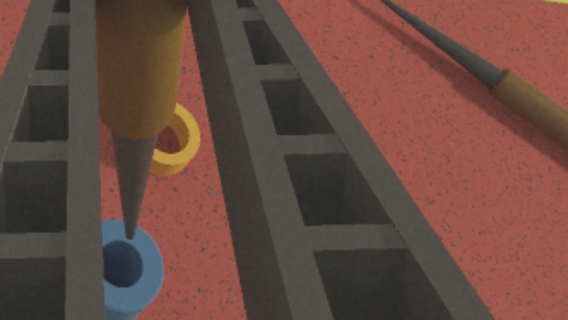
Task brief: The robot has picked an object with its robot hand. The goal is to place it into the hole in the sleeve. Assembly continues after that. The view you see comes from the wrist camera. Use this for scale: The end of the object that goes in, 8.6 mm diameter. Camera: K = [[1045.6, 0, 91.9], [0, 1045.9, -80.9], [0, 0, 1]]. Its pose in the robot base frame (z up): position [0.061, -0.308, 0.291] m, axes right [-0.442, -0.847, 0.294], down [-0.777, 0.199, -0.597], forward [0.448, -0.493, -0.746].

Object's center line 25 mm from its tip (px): (132, 183)
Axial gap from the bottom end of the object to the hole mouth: 10.0 mm

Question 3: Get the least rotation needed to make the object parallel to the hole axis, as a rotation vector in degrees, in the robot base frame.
[17, -7, 0]
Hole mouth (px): (120, 263)

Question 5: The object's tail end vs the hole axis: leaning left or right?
Left

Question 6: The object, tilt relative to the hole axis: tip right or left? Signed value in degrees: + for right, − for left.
+17.8

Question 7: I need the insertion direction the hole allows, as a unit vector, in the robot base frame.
[0.00, 0.00, -1.00]

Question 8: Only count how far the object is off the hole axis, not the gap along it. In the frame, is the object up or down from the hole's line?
It's up from the line in the frame.

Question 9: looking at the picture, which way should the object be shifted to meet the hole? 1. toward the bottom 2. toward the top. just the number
1

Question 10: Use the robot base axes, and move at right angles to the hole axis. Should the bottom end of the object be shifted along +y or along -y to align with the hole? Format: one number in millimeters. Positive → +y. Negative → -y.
-0.3
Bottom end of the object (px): (130, 235)
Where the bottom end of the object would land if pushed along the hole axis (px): (113, 254)

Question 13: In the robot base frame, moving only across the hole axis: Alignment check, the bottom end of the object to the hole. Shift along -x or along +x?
-x

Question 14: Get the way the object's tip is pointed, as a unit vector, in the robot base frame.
[-0.11, -0.29, -0.95]
